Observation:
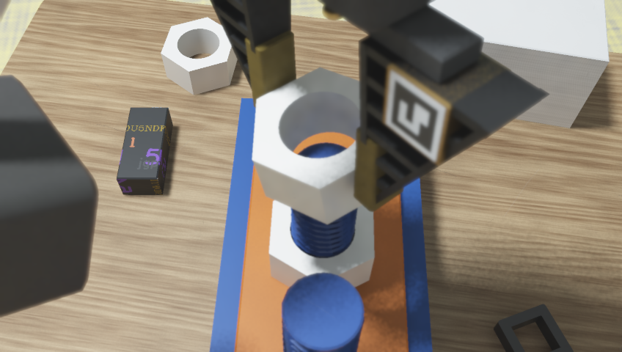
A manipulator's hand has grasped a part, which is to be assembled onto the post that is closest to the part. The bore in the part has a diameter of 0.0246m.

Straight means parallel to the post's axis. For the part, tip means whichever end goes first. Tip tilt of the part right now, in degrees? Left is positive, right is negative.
-8°
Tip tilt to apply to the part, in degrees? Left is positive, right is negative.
+8°
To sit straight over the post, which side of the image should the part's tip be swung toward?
Left
